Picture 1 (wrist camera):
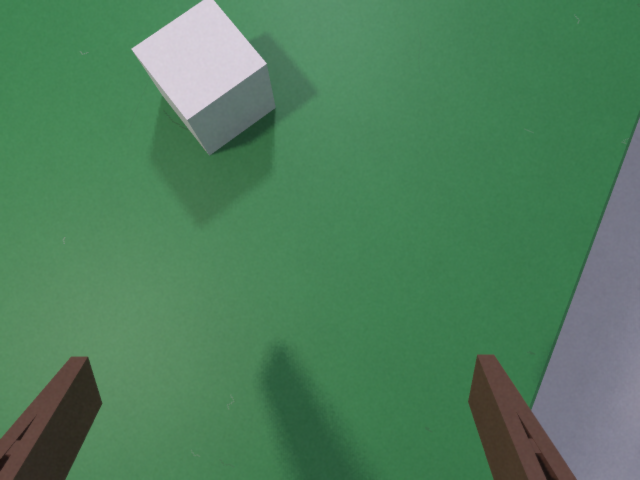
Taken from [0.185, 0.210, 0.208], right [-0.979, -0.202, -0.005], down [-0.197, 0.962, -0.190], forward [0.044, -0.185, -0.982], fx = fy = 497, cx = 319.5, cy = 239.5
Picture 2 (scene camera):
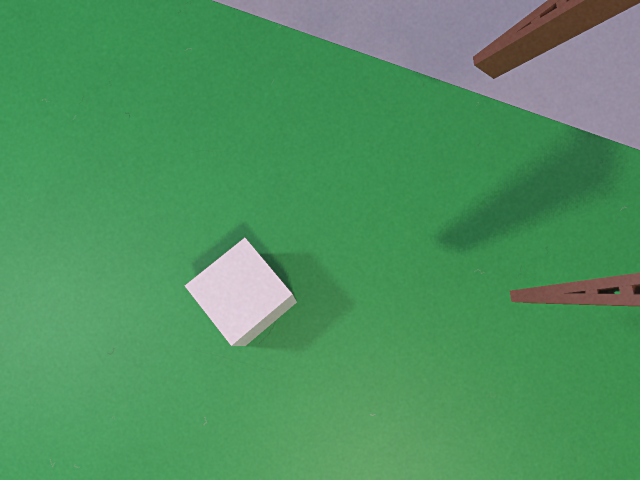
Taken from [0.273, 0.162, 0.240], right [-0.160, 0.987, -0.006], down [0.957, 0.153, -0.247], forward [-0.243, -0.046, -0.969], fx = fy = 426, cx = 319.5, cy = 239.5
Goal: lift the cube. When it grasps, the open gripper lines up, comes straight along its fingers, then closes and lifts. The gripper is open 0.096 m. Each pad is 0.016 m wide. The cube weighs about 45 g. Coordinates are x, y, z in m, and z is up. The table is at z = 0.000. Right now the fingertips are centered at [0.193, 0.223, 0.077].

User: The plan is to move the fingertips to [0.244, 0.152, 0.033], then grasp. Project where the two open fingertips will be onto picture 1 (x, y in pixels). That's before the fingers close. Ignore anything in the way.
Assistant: [71, 149] and [328, 147]

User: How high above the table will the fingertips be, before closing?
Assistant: 0.033 m

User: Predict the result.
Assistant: The fingers miss it, and close on air.

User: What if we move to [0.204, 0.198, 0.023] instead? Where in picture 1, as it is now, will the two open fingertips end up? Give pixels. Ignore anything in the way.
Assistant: [150, 293] and [408, 292]

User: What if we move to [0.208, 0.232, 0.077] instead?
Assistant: [28, 404] and [408, 402]

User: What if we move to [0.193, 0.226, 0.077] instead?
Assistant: [92, 391] and [470, 389]

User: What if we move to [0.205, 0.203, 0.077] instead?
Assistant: [72, 293] and [437, 291]

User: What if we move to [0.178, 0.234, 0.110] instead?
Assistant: [76, 471] and [596, 469]

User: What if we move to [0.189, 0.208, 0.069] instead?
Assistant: [136, 326] and [483, 324]

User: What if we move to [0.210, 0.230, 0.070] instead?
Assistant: [38, 389] and [395, 388]
